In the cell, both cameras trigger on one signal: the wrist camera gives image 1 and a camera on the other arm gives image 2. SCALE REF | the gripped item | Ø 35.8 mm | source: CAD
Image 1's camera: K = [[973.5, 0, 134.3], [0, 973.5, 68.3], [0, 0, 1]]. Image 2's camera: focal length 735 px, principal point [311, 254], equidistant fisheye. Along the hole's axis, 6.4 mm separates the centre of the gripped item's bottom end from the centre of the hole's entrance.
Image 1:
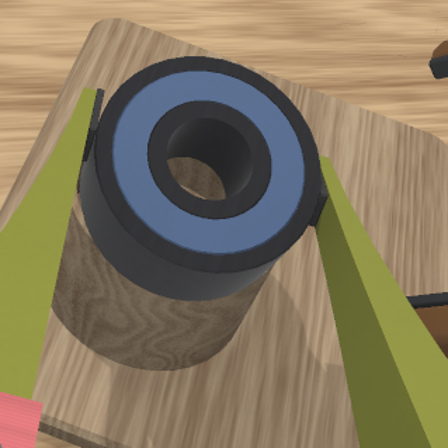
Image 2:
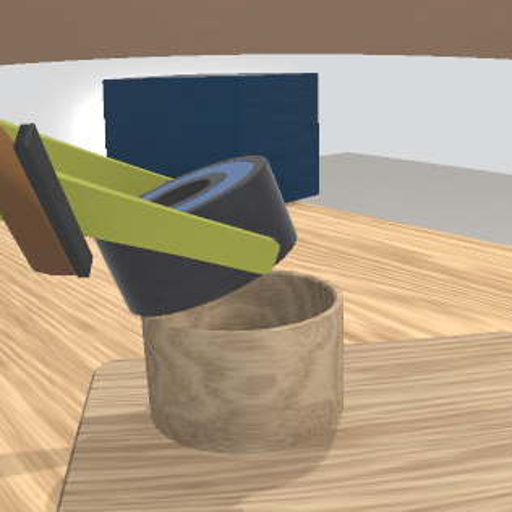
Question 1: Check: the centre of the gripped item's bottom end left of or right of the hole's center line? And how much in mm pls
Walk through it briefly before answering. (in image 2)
Leading end at [211, 267], hole at [241, 296]
Gap along the axis ≈ 6.4 mm
Pushed straight in, it lands at [212, 299]
Its miss has a component of 29.0 px left
Scale that way ≈ 5.08 px/mm
Offset = 29.0 / 5.08 = 5.7 mm
Final answer: 5.7 mm left
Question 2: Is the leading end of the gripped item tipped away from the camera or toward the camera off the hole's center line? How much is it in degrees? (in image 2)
3° away
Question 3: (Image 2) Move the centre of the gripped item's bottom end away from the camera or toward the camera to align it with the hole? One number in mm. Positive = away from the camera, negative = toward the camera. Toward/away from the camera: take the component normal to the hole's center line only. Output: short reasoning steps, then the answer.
Image 2: leading end at [211, 267], hole at [241, 296]
Image 1: leading end at [186, 194], hole at [179, 194]
Let g be the gap along the axis, d the offset away from image 2's camera, and s the offset to the right in image 2
s ≈ -5.7 mm
In image 2 it looks 5.8 mm out along the axis: 0.95 g + 0.31 d + 0.01 s = 5.8
In image 1 it looks 1.1 mm across the axis (right is positive): -1.0 d - 0.05 s = 1.1
Solving: g = 6.4 mm, d = -0.8 mm
Final answer: 0.8
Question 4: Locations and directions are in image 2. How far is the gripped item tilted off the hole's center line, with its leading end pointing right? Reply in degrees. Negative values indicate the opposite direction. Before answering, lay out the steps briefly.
Leading end at [211, 267]
10 mm back along its center line: [190, 221]
If it were straight, that would be at [208, 217]
The difference has a component of 18.3 px left
At about 5.25 px/mm, that's 18.3 / 5.25 = 3.5 mm
Its back end leans asin(3.5 / 10) = 20° that way, so its leading end points right
Final answer: 20
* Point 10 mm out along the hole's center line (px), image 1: [195, 156]
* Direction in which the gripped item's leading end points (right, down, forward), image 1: [-0.19, 0.47, 0.86]
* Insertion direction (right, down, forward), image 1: [-0.25, 0.73, 0.63]
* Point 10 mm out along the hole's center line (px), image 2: [239, 247]
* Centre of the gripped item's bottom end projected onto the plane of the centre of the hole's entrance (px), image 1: [175, 219]
